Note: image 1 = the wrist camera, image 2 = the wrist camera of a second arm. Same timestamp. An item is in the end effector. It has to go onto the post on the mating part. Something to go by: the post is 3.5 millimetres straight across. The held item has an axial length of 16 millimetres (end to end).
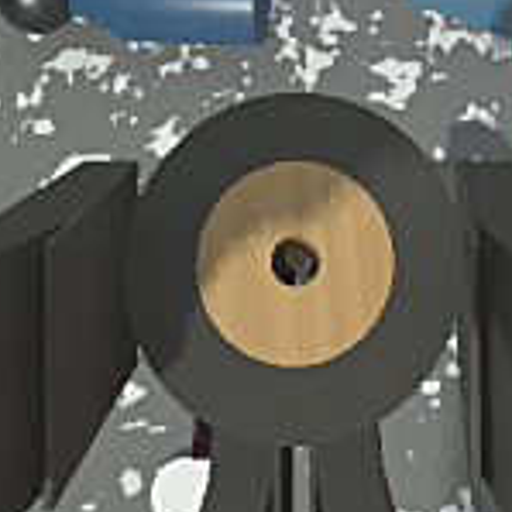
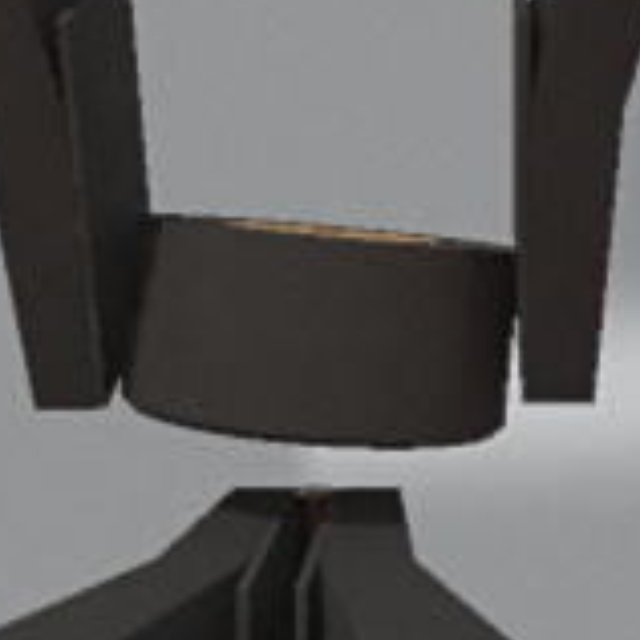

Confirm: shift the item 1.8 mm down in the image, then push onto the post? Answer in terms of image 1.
No. That move goes the wrong way. Swing the item's tail end 5° left and 3° down in the image, pivoting on its leading end. Move the item 1.8 mm up in the image. Then push it straight on.
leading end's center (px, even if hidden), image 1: (292, 272)
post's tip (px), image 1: (296, 256)
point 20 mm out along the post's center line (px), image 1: (283, 252)
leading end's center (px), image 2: (314, 413)
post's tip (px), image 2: (315, 487)
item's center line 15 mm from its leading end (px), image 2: (330, 246)
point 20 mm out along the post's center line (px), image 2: (316, 267)
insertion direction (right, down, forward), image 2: [-0.01, 1.00, 0.02]
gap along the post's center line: 7.1 mm
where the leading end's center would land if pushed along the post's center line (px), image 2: (313, 493)
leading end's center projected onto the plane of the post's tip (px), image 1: (296, 273)
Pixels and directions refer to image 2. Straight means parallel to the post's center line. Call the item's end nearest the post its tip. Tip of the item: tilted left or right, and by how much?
Left by 5°
